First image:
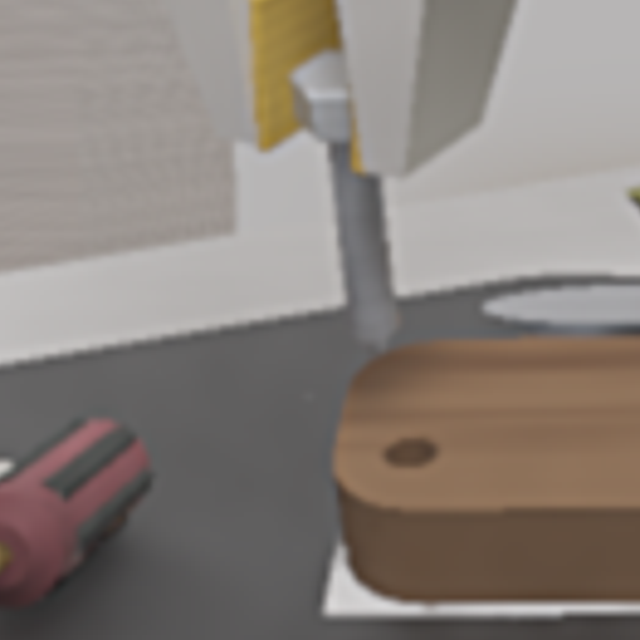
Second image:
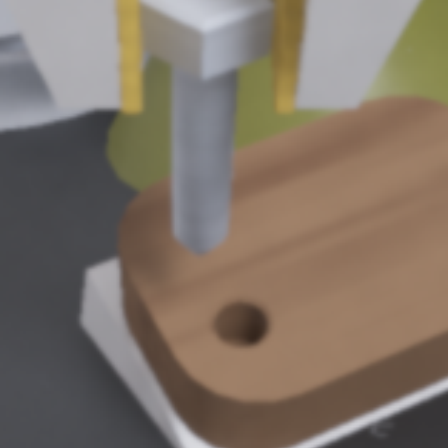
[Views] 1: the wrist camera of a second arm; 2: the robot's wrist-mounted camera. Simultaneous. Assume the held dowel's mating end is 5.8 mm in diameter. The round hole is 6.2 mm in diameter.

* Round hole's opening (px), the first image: (410, 449)
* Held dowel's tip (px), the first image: (375, 350)
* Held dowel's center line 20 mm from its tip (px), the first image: (358, 197)
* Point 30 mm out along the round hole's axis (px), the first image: (386, 222)
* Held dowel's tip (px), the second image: (199, 247)
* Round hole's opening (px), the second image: (241, 321)
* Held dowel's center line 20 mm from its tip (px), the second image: (204, 112)
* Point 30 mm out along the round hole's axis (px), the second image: (258, 137)
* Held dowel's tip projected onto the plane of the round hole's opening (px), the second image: (198, 306)
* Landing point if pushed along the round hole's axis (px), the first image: (384, 429)
